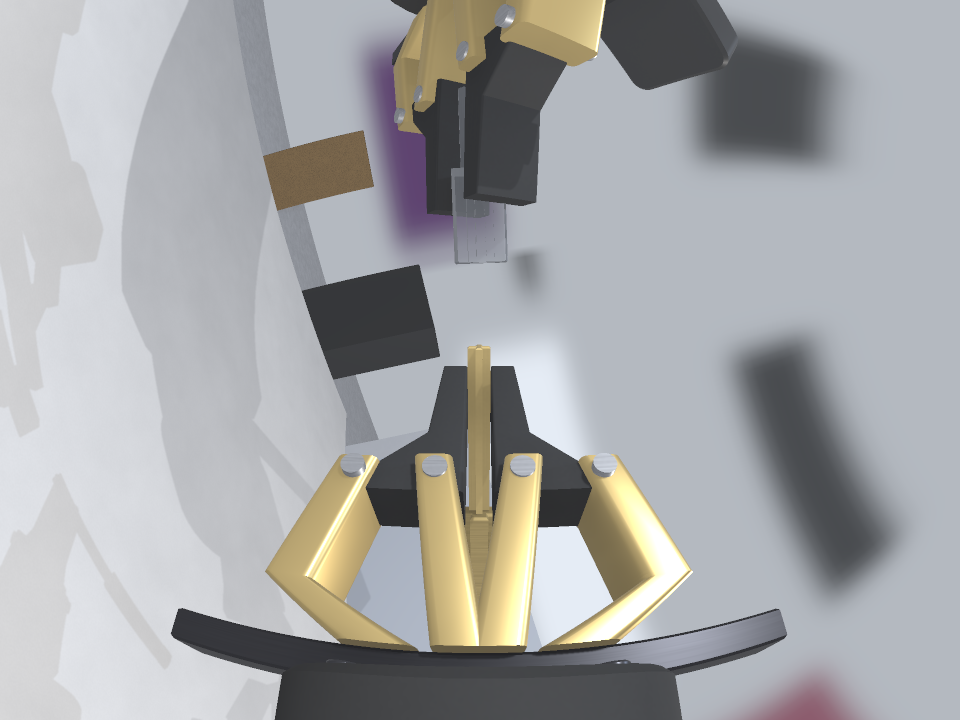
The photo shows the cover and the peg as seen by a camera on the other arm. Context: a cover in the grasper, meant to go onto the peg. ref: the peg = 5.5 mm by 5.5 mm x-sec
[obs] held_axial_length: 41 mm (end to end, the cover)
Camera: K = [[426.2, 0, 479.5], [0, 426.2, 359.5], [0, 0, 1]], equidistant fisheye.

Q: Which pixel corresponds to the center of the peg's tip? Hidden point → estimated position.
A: [479, 346]
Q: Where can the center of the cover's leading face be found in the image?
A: [481, 262]
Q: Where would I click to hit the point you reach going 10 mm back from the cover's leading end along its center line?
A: [480, 218]
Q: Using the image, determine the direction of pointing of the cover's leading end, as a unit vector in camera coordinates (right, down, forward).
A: [0.04, 0.97, 0.26]
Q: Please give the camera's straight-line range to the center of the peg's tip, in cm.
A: 10.2 cm
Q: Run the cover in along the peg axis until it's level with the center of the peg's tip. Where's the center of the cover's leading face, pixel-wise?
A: [481, 349]
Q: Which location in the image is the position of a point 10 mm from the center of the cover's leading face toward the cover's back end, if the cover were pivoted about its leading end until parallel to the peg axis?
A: [481, 218]
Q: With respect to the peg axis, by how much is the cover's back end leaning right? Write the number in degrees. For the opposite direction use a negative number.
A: -2
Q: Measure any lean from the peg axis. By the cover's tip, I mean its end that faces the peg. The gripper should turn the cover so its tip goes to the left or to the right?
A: So the tip goes to the left.
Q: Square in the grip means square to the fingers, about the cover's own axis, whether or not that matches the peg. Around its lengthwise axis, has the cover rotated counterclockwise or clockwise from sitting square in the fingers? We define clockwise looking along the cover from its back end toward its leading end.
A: Clockwise
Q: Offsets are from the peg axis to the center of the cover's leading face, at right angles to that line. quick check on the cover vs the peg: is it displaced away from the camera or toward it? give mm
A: toward the camera, 3.9 mm
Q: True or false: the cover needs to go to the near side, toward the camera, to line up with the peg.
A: False
